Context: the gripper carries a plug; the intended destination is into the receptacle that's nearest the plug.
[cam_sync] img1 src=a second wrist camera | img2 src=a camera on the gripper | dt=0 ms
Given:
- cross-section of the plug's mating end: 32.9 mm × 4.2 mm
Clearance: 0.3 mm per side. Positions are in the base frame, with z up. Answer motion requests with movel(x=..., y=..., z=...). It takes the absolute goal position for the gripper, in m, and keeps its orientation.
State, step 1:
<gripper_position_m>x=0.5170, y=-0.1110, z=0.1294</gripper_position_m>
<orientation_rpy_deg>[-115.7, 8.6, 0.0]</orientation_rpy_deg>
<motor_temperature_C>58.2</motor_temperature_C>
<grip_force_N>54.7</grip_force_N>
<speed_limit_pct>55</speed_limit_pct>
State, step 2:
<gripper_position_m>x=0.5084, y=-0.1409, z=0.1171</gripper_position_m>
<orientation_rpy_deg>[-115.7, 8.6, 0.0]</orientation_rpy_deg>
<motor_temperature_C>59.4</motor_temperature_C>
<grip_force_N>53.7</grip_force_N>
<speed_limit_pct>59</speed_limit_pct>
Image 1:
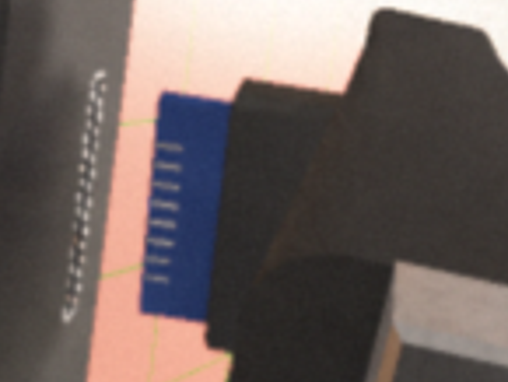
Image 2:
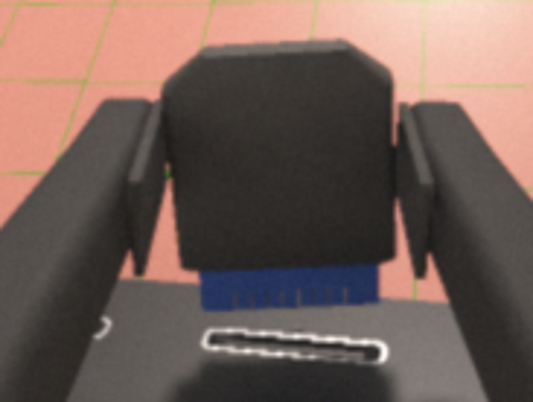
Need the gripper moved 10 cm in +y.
movel(x=0.5084, y=-0.0409, z=0.1171)
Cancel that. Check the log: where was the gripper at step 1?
x=0.5170, y=-0.1110, z=0.1294
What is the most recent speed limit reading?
59%
